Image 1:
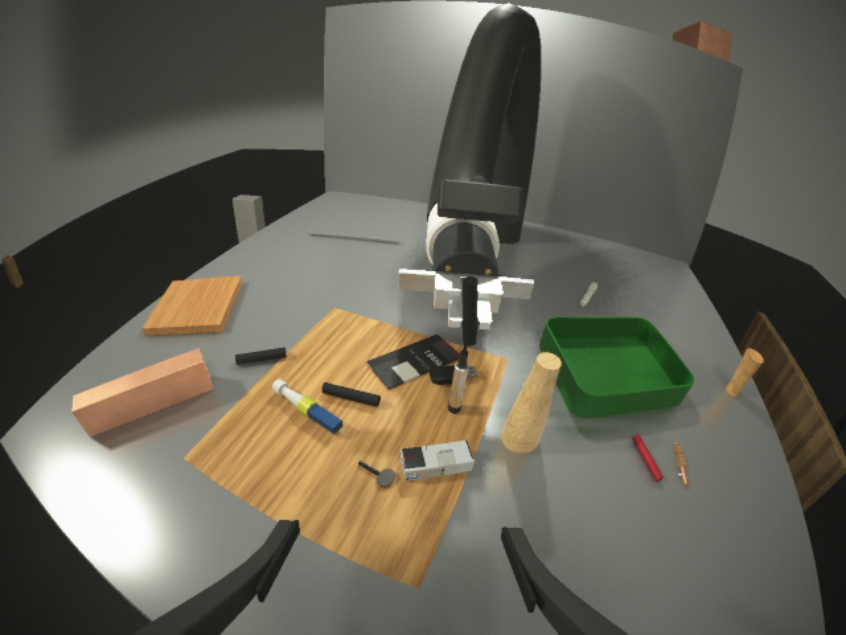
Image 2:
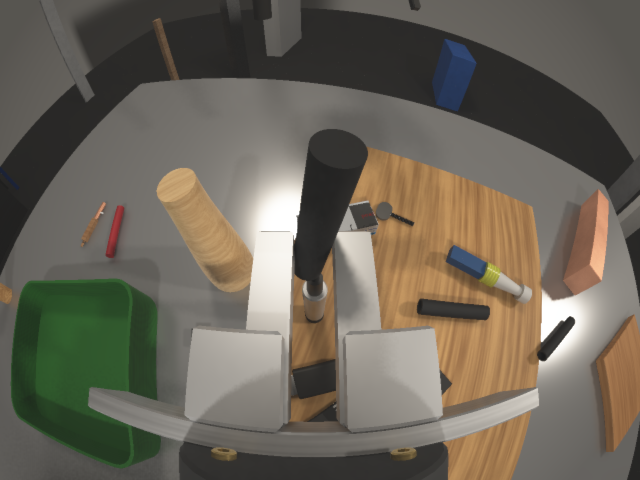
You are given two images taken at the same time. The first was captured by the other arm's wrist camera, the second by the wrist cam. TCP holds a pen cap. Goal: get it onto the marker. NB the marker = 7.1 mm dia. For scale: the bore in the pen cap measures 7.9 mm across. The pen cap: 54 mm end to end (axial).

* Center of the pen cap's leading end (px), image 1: x=469, y=341
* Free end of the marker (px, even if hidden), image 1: x=465, y=343
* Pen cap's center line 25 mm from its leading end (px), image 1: x=470, y=315
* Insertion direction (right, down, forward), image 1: [-0.06, 0.81, 0.58]
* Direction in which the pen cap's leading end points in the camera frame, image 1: [0.06, 0.82, 0.58]
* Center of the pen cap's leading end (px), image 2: x=307, y=266
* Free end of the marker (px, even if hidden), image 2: x=315, y=268
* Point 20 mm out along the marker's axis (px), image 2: x=315, y=242
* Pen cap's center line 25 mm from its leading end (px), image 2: x=316, y=230
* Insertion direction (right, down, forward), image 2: [0.00, 0.50, 0.87]
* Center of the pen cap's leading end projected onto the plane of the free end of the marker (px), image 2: x=307, y=268
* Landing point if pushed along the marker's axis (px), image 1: x=469, y=343
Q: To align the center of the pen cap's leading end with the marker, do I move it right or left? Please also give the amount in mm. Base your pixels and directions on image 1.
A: 2.7 mm left
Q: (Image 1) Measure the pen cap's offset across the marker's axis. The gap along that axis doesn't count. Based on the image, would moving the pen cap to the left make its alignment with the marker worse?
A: No
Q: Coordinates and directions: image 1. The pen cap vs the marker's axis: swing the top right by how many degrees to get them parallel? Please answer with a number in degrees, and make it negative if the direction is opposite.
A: 7
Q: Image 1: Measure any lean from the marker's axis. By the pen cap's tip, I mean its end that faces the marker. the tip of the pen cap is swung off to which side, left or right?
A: right
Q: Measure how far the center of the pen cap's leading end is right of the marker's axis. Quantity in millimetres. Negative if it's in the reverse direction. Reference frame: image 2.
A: -2.7
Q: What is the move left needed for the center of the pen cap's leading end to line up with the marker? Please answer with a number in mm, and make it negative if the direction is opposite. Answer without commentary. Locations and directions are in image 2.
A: -2.7
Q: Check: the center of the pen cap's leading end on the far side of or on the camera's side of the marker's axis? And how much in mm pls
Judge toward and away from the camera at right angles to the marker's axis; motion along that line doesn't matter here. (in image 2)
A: 0.1 mm to the far side
